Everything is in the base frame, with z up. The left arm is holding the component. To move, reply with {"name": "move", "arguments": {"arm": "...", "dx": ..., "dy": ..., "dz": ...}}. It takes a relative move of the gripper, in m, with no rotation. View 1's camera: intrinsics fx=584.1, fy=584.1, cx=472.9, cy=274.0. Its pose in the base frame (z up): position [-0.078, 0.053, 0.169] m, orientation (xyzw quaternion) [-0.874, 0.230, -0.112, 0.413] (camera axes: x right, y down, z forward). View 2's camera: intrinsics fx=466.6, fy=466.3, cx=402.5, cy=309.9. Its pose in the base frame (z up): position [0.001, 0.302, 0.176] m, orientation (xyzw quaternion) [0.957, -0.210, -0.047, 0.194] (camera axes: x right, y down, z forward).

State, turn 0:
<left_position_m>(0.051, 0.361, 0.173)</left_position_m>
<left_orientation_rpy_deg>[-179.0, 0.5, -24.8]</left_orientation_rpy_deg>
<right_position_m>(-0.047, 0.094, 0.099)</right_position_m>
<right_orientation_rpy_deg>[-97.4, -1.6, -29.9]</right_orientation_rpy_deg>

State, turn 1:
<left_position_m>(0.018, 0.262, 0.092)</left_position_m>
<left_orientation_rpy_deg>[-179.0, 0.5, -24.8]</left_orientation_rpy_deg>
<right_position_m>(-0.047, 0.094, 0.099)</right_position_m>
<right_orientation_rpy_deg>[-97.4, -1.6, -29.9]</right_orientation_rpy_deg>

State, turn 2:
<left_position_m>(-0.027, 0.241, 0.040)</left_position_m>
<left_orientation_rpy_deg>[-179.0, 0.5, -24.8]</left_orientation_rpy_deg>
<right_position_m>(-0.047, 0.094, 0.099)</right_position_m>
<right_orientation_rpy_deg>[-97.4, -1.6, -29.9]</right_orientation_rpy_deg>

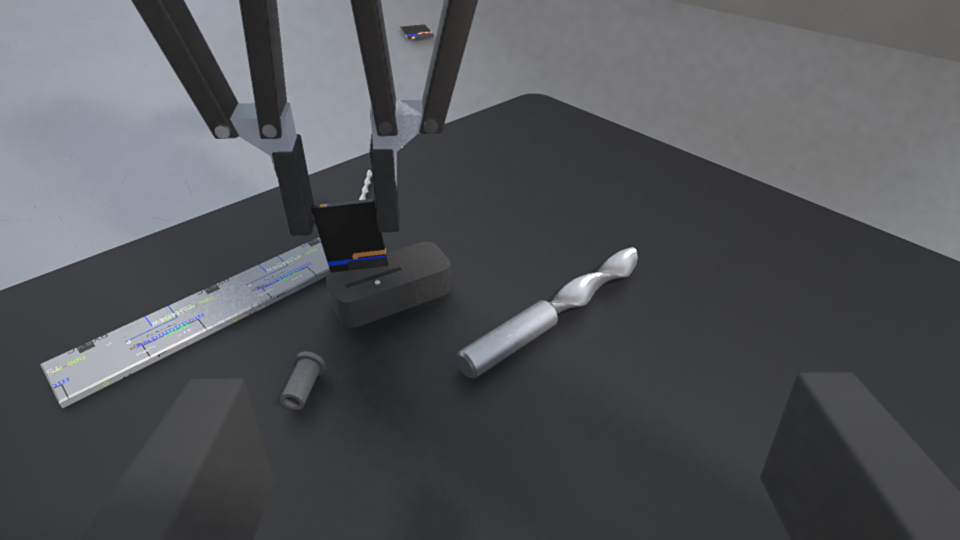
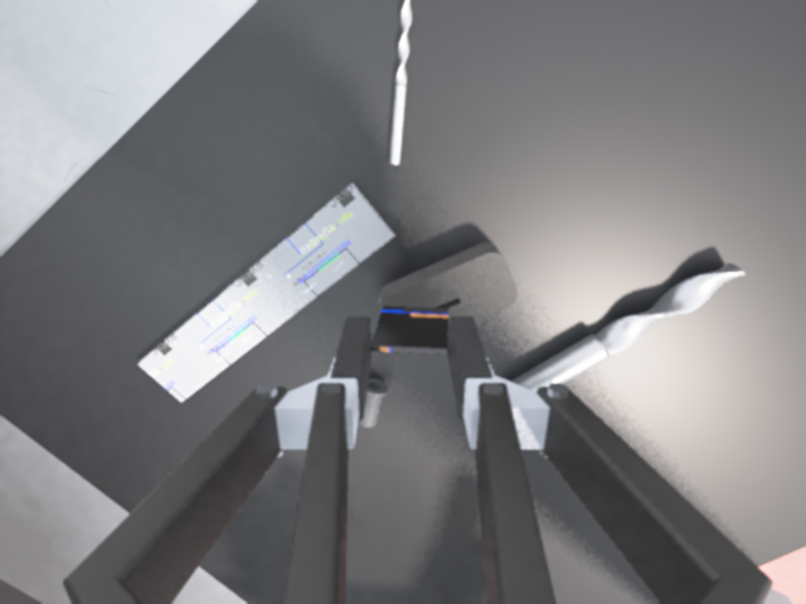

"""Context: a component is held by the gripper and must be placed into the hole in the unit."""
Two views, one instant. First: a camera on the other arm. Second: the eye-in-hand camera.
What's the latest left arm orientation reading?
[-179.0, 0.5, -24.8]
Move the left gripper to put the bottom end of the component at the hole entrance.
{"name": "move", "arguments": {"arm": "left", "dx": 0.004, "dy": -0.005, "dz": -0.003}}
